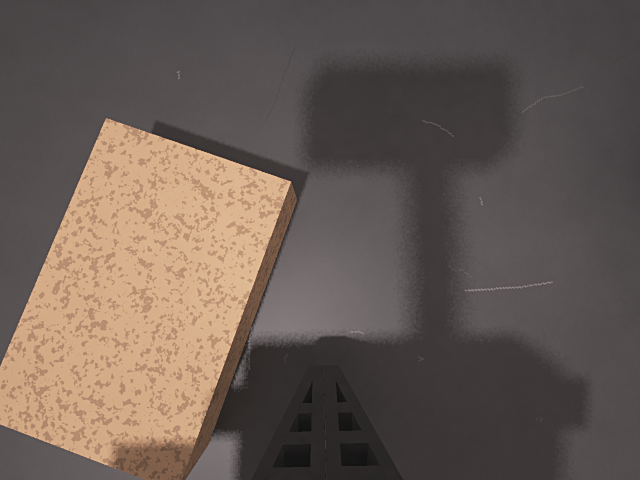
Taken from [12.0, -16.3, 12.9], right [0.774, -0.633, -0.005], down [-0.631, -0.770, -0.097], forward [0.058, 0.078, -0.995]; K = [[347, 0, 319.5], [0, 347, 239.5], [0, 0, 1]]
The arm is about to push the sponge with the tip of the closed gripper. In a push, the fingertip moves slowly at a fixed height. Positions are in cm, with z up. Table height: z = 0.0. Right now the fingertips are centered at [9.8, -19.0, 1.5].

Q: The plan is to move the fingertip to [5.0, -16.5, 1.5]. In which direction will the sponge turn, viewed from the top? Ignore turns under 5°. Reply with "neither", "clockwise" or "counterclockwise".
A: clockwise

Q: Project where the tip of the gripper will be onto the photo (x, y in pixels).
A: [154, 419]

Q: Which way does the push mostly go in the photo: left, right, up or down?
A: left

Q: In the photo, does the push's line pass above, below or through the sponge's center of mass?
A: Below it

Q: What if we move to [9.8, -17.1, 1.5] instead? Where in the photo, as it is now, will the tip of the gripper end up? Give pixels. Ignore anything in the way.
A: [285, 334]

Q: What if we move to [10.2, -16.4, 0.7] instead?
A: [283, 307]
